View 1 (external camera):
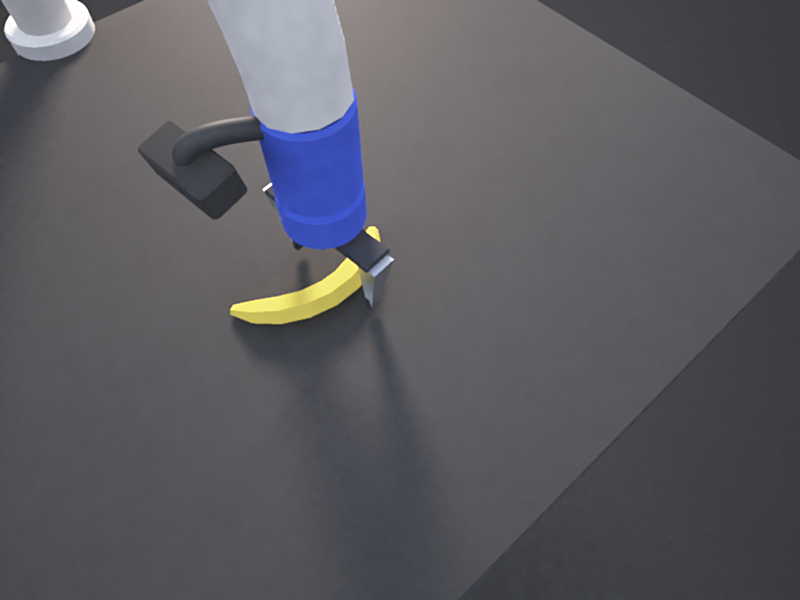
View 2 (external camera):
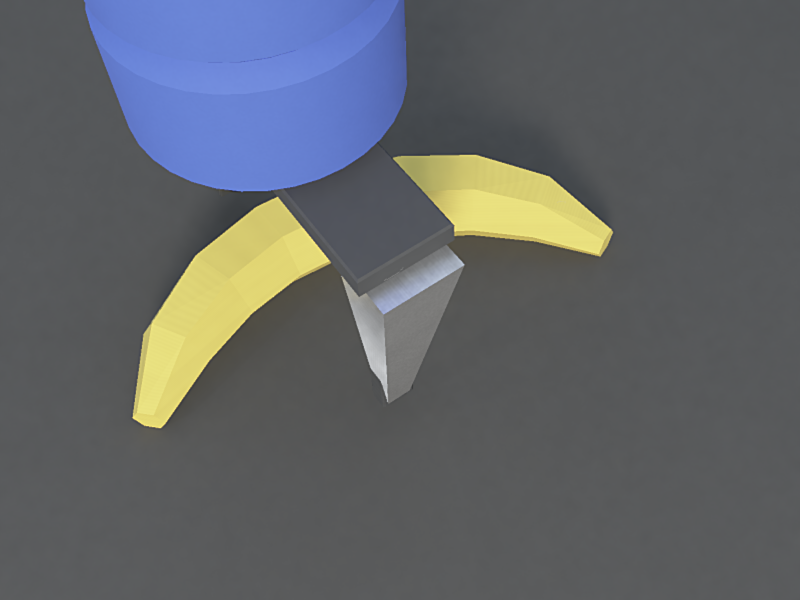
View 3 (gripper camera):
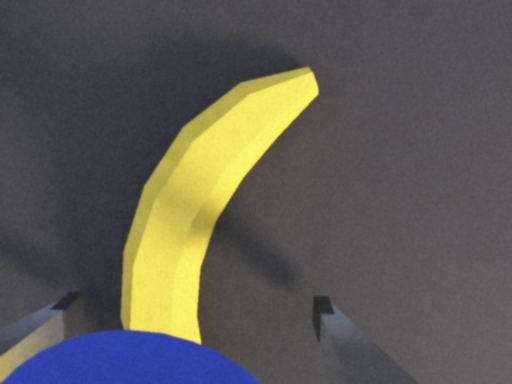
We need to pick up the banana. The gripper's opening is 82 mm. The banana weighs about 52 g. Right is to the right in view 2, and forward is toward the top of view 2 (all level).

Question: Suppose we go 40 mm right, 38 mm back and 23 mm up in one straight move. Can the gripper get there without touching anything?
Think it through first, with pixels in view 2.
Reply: Path of the gripper's tip: [306, 281] to [449, 356]
Height above the table: 7 mm to 30 mm
After 19 mm, a finger hits the banana at [258, 211].
Answer: No
